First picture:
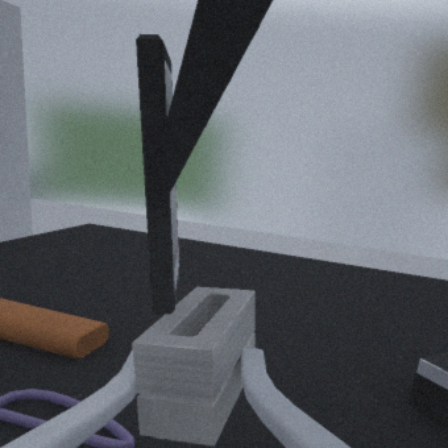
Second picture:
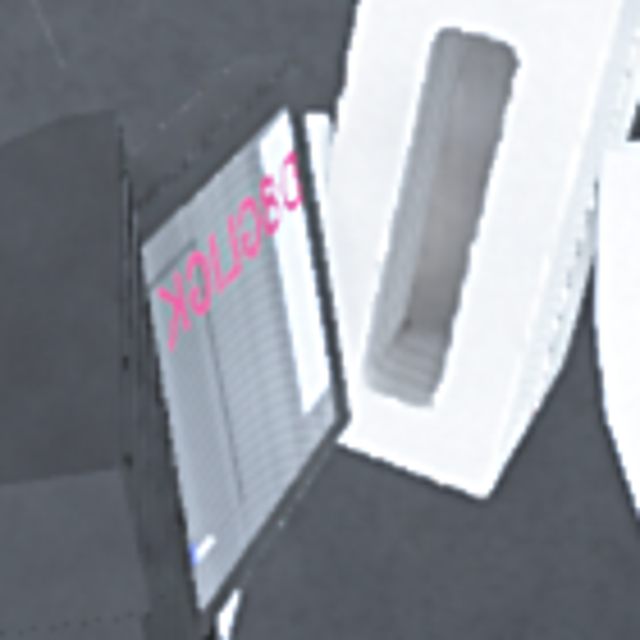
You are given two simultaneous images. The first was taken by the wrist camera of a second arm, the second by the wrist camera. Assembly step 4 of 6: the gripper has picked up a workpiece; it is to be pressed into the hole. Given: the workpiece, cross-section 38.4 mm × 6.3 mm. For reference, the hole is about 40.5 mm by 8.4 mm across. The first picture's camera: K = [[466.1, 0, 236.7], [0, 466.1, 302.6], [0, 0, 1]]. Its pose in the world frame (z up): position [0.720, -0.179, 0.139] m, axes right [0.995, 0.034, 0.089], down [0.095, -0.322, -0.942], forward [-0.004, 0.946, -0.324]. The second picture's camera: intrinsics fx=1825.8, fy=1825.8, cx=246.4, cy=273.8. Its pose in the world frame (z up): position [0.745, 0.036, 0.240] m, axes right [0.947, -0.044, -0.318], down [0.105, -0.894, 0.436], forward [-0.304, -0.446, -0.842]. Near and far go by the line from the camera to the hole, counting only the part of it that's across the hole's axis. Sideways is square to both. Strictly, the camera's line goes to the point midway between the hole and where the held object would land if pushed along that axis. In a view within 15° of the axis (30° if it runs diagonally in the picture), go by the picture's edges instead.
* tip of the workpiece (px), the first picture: [167, 293]
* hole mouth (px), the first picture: [202, 312]
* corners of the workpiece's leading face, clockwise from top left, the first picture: [164, 277], [176, 276], [171, 314], [156, 314]
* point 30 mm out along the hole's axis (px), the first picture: [200, 218]
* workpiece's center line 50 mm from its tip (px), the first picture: [159, 126]
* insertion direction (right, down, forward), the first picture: [0.01, 0.95, 0.32]
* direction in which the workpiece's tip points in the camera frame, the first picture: [-0.01, 0.94, 0.35]
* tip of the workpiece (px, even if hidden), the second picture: [300, 243]
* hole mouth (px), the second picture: [432, 229]
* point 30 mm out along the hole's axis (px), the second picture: [313, 375]
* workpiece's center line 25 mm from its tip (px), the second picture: [190, 373]
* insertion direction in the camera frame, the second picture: [0.41, -0.42, 0.81]
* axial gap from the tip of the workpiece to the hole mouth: 6 mm
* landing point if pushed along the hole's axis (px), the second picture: [324, 217]
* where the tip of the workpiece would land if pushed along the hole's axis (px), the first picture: [168, 312]

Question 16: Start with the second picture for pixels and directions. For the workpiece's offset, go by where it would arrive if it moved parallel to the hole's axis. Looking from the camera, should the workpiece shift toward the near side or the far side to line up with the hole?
Near side

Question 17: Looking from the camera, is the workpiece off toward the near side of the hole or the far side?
Far side

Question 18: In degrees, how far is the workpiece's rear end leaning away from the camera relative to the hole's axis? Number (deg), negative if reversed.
1.0

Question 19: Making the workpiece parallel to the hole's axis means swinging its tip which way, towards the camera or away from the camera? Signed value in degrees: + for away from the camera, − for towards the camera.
1.0

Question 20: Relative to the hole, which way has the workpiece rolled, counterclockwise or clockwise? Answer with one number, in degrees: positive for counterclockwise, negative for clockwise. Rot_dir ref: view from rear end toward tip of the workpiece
18.4

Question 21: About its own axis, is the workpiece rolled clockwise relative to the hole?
no

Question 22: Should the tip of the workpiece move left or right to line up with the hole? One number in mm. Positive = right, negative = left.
9

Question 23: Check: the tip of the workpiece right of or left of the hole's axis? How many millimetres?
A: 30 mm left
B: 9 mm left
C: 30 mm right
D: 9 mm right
B

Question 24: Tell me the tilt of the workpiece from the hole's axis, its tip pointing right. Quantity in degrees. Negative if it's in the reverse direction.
-1.7

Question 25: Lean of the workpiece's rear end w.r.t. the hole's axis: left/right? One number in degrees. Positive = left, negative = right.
-1.7
